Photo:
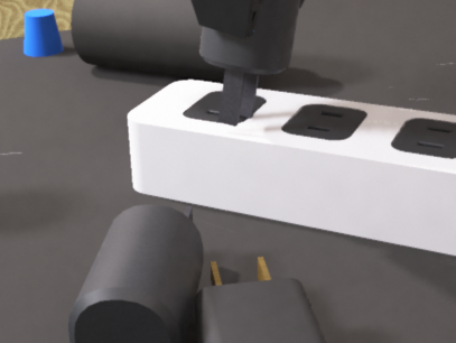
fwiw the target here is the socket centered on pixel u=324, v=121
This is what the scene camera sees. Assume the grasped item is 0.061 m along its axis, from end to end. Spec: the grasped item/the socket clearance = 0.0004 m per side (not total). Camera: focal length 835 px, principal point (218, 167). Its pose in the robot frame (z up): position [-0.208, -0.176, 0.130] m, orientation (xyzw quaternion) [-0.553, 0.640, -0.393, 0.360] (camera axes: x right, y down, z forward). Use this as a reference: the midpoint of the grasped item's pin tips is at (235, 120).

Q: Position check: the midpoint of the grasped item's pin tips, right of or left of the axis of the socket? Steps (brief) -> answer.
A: Tip at (235, 120), socket at (324, 121)
Gap along the axis ≈ 1.5 mm
Pushed straight in, it lands at (235, 125)
Its miss has a component of 89.3 px left
Scale that way ≈ 3.12 px/mm
Offset = 89.3 / 3.12 = 28.6 mm
Answer: Left

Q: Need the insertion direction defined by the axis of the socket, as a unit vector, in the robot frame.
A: [0.00, 0.00, -1.00]

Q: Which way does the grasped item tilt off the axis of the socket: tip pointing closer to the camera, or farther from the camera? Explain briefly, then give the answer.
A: Tip at (235, 120)
20 mm back along its center line: (244, 59)
If it were straight, that would be at (234, 60)
The difference has a component of 2.5 px farther from the camera
At about 1.03 px/mm, that's 2.5 / 1.03 = 2.4 mm
Its tail end leans asin(2.4 / 20) = 7° that way, so its tip points closer to the camera
Answer: Closer

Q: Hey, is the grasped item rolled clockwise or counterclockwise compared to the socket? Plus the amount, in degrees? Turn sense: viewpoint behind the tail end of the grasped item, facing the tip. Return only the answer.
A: 1° counterclockwise

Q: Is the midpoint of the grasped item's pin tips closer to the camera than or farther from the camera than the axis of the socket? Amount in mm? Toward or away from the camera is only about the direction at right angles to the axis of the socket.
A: 3.4 mm closer

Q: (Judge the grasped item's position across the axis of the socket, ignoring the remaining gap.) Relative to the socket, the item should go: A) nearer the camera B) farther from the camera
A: B

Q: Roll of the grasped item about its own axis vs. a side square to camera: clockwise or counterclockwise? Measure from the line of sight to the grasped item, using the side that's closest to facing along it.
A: Clockwise

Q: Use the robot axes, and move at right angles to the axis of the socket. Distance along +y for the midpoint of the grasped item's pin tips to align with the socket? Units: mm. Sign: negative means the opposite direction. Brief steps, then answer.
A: Move right ≈ 28.7 mm, along [-0.20, -0.98, 0.00]
Move farther from the camera ≈ 3.4 mm, along [0.98, -0.20, 0.00]
y: 28.7 × -0.98 + 3.4 × -0.2 = -28.8 mm
Answer: -28.8

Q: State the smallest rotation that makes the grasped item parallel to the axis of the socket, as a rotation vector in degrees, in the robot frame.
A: [-10, -5, 0]

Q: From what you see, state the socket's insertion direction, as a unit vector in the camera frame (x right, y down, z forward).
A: [0.03, 0.90, 0.43]

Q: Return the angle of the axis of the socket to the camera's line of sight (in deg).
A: 68

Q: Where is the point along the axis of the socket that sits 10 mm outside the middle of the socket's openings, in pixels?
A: (325, 91)
